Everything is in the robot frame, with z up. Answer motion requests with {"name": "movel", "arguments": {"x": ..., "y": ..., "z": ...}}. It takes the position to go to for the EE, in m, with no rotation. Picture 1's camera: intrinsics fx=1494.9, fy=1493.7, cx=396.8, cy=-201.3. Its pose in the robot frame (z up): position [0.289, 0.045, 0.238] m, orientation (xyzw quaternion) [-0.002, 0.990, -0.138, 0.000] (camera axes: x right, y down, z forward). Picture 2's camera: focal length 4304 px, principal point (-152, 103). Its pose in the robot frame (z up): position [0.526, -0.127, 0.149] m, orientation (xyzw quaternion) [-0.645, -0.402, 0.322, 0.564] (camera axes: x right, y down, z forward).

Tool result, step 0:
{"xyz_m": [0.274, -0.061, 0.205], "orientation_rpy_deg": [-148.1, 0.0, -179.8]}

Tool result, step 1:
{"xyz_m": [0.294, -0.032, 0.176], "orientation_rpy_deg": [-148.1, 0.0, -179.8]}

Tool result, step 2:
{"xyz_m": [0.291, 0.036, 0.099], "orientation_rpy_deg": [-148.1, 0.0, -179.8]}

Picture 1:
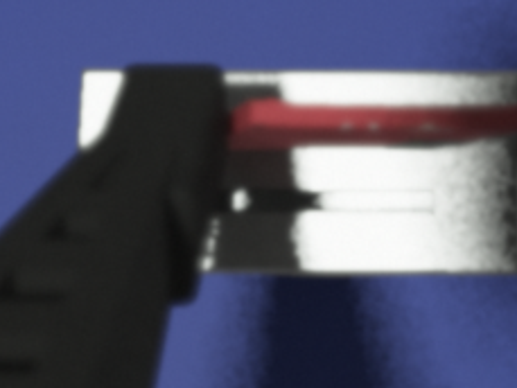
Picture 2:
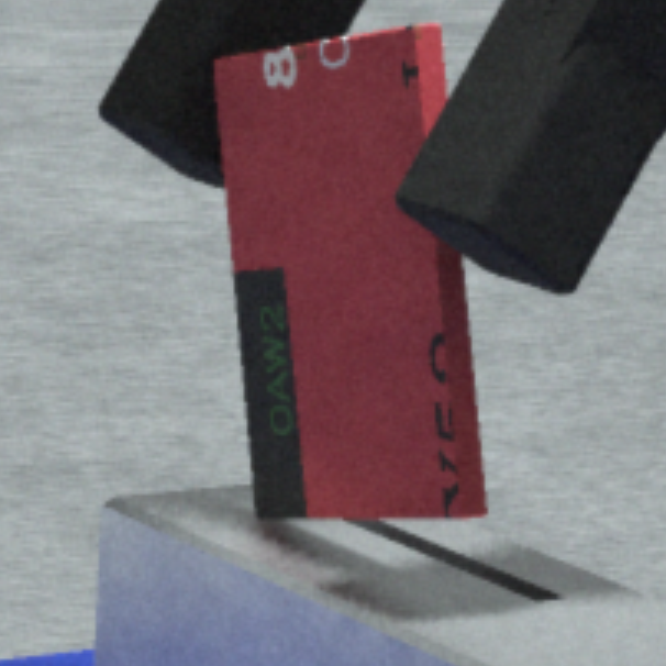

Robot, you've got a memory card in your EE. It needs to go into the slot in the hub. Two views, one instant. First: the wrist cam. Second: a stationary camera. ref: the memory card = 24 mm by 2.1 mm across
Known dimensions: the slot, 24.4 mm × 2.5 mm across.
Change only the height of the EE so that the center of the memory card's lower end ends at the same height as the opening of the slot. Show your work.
Now at [0.291, 0.036, 0.099]
Move by [0.000, 0.000, -0.003]
x: 0.291 + 0.000 = 0.291
y: 0.036 + 0.000 = 0.036
z: 0.099 - 0.003 = 0.096
=> {"name": "movel", "arguments": {"x": 0.291, "y": 0.036, "z": 0.096}}
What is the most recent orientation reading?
[-148.1, 0.0, -179.8]
